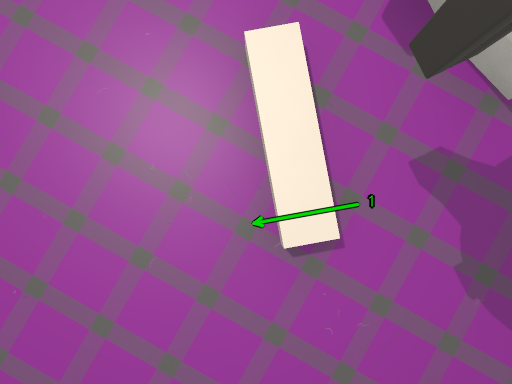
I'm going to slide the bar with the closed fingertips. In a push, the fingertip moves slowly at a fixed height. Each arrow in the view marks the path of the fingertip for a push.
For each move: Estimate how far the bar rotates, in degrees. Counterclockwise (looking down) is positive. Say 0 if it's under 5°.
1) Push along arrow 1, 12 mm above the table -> -40
